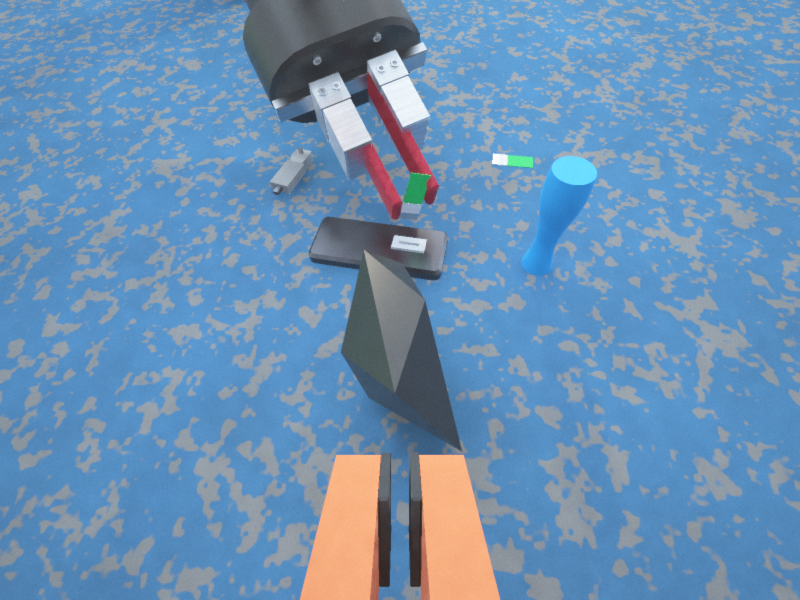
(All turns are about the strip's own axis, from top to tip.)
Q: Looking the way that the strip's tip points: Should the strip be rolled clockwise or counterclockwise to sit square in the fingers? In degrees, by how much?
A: counterclockwise, 12°

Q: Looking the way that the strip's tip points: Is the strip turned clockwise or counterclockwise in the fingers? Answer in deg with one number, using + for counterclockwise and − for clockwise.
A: -12
